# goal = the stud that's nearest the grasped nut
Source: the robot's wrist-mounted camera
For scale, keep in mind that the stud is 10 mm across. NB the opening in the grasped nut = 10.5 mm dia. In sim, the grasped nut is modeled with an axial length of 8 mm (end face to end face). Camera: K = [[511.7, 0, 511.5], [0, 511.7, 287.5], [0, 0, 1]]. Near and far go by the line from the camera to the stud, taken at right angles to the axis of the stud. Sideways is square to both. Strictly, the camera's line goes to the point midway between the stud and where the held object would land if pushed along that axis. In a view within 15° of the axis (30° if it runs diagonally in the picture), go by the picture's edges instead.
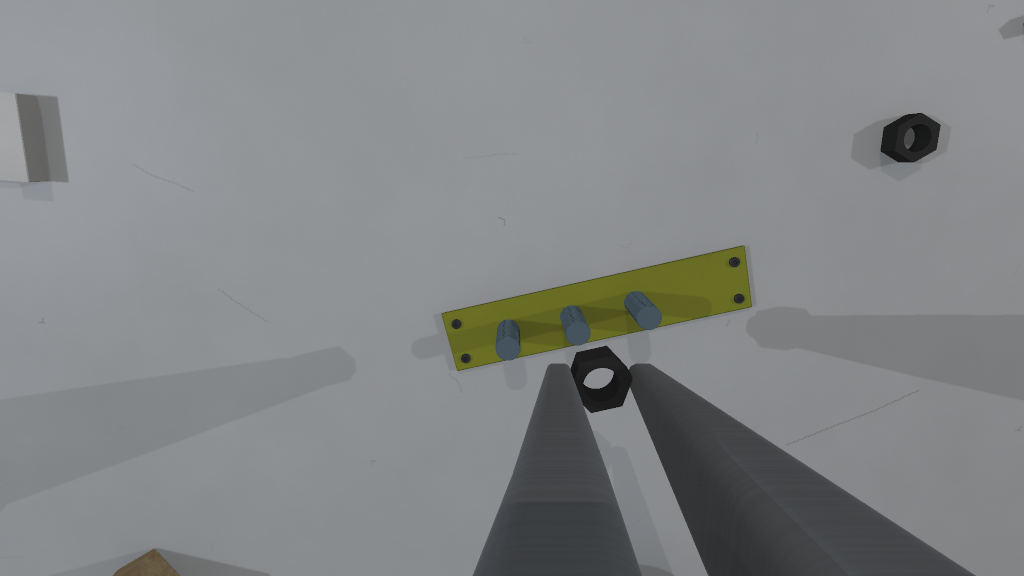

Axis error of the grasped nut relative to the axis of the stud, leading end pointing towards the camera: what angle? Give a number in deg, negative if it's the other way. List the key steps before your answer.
If it were straight, the grasped nut would be seen about 25° from end-on
It's seen about 26° from end-on
Its tail end leans 26 - 25 = 1° away from the camera, so its leading end points towards the camera
So: 1
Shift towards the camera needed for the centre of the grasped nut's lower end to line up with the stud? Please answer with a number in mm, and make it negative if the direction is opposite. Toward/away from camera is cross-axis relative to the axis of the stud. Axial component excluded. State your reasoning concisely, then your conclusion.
Leading end at (596, 372), stud at (578, 334)
Gap along the axis ≈ 44.0 mm
Pushed straight on, it lands at (578, 326)
Its miss has a component of 7.4 px towards the camera
Scale that way ≈ 2.45 px/mm
Offset = 7.4 / 2.45 = 3.0 mm
So: -3.0
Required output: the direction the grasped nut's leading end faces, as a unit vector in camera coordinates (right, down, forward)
[-0.02, -0.25, 0.97]
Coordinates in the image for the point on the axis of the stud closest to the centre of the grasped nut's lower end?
(596, 382)
